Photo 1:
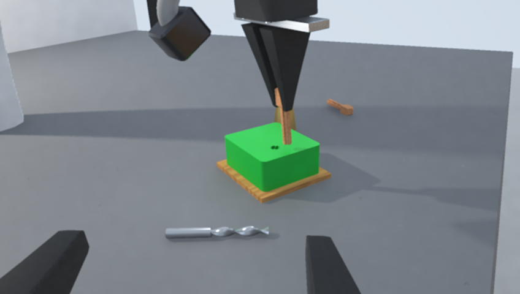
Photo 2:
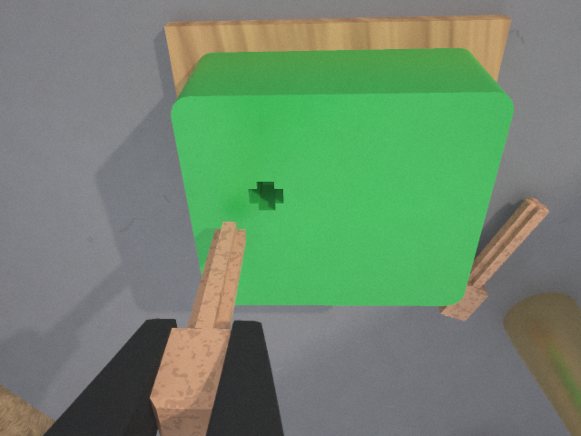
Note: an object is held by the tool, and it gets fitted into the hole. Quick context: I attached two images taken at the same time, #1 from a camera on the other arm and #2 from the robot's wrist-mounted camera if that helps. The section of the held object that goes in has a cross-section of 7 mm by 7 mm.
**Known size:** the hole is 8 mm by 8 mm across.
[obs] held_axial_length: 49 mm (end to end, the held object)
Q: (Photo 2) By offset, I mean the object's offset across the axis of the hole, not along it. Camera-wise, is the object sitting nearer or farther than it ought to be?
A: farther
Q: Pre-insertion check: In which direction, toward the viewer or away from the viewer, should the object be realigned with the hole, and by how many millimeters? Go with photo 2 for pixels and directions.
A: Toward the viewer, 8.7 mm
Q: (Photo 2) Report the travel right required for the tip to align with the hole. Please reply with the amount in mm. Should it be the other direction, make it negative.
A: 6.5
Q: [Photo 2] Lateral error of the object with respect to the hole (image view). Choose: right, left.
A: Left
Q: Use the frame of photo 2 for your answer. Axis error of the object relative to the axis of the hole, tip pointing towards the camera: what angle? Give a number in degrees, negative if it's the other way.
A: -3.8
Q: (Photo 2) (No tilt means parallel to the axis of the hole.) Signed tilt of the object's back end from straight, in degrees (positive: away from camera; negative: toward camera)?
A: -3.8°
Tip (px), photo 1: (287, 143)
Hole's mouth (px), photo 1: (275, 147)
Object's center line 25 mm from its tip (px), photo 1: (285, 116)
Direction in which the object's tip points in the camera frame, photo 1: [0.09, 0.90, 0.43]
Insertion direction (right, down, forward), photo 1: [0.03, 0.91, 0.41]
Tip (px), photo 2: (231, 233)
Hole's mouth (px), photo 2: (266, 196)
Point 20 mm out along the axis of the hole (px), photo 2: (258, 253)
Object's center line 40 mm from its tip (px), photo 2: (198, 374)
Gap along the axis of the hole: 4.7 mm
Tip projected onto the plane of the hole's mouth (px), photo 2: (233, 221)
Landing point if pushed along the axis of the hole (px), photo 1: (287, 148)
